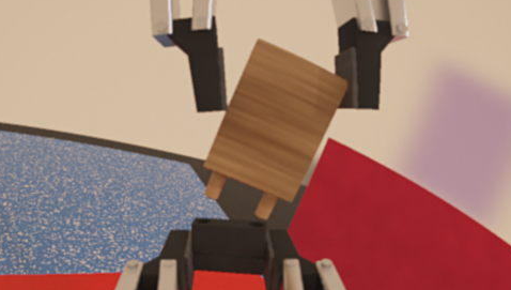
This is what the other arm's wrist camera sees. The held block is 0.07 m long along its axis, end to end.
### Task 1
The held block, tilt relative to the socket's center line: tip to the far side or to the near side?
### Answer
Far side
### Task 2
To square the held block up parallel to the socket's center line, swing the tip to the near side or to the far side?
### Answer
Near side
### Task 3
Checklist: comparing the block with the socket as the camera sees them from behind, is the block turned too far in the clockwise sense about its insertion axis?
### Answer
No
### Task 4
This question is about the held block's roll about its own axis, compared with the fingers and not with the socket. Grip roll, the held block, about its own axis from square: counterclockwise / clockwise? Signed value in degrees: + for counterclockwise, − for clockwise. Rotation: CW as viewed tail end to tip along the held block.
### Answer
-1
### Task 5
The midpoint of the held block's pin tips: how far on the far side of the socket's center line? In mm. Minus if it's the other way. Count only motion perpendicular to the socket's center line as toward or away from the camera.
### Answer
-1
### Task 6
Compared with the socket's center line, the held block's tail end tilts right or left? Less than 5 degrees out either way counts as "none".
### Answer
Right
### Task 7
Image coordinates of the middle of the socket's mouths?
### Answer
(229, 222)
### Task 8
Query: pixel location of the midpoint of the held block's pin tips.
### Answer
(236, 206)
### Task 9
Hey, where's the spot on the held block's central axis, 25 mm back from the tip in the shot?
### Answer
(258, 156)
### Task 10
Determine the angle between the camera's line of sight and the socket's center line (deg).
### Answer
70
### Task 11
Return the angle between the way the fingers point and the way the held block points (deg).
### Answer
26
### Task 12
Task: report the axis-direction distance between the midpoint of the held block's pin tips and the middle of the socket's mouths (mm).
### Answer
8
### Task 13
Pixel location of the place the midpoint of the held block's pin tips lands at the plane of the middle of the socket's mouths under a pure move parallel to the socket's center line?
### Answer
(235, 223)
